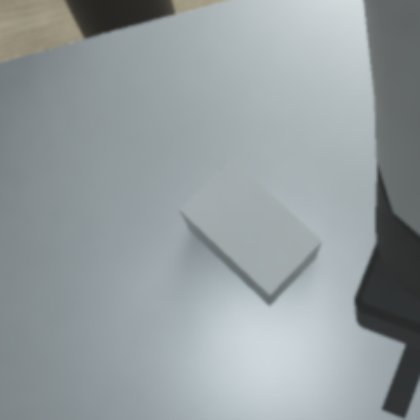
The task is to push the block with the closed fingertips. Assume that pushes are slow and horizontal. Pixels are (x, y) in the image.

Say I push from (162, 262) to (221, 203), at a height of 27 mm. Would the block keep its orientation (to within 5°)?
No.
